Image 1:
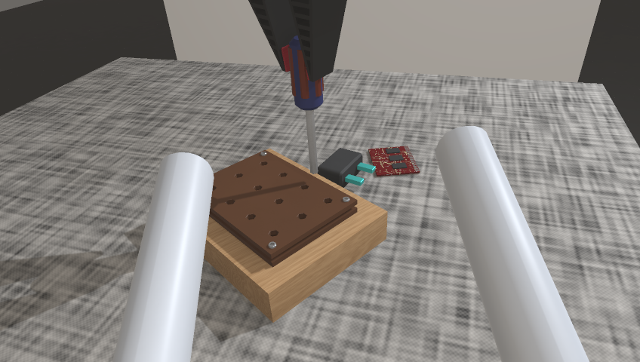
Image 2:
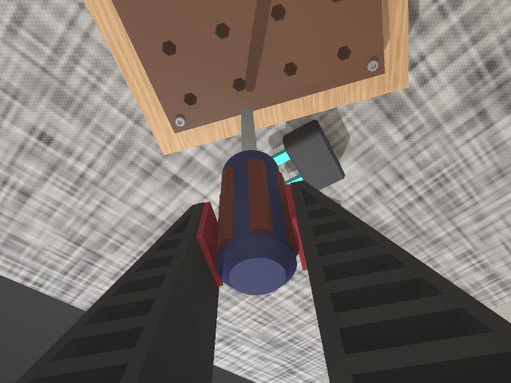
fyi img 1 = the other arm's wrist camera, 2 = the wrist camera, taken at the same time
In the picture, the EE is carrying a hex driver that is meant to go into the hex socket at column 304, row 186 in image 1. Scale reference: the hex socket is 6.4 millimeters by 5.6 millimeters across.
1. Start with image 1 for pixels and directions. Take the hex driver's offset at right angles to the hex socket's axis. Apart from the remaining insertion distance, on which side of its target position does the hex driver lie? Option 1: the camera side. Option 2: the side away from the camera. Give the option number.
2
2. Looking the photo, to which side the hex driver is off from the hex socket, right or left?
Right
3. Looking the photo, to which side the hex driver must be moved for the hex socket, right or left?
Left
